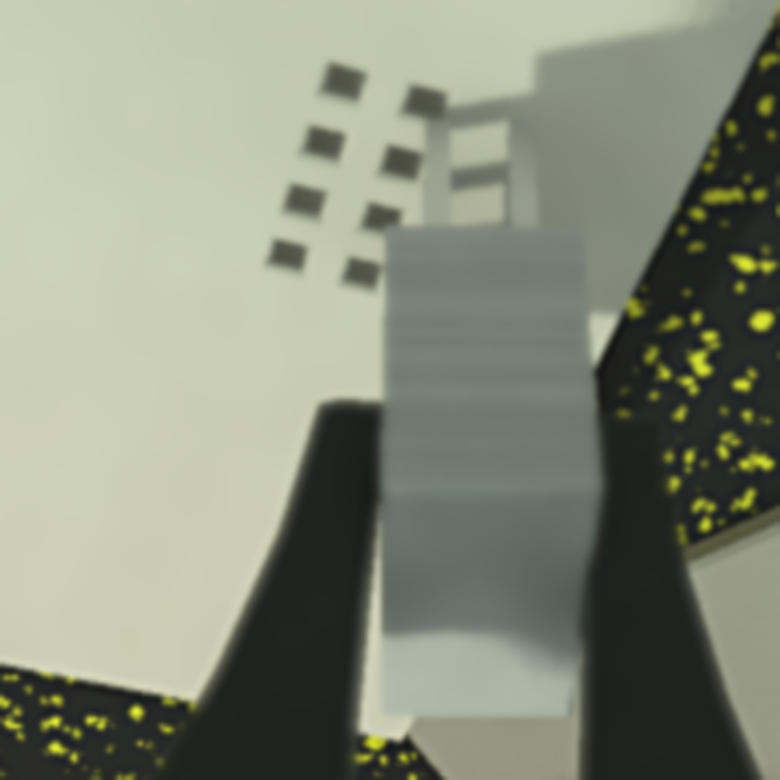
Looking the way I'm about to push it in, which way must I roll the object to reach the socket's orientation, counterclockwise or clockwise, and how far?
Clockwise, 15°.

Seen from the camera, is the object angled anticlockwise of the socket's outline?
Yes

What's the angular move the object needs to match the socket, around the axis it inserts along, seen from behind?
15 degrees clockwise

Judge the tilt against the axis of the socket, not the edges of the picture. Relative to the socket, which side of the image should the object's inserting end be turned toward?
Right

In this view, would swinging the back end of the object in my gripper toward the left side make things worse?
No

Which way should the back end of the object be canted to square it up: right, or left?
It should be canted left.

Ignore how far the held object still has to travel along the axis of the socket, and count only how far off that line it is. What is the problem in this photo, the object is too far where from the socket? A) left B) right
B

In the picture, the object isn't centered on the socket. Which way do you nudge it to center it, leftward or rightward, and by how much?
Leftward, 8 mm

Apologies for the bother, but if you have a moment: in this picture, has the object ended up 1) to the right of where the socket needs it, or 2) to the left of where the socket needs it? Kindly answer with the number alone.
1

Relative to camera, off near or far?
Far

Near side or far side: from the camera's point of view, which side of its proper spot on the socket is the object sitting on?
Far side
